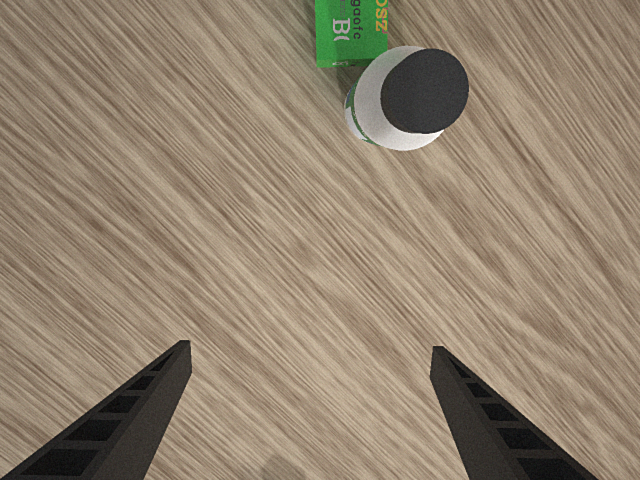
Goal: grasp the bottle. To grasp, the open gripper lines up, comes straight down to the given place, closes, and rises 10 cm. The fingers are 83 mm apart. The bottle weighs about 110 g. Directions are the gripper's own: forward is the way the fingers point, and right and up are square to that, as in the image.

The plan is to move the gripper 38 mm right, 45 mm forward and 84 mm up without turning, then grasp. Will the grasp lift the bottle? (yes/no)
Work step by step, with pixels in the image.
Open fingertips: (308, 110) and (515, 116)
Their height above the table: 104 mm
Way in: clear.
The fingers overlap it by 21 mm from their tips.
Width at the pads: 27 mm
Once gripped, the pads press on it head-on.
Weight: about 110 g
Center of mass: (392, 104), 6 mm horizontally from the middle of where it's gripped
The pads can hold that.
Answer: yes
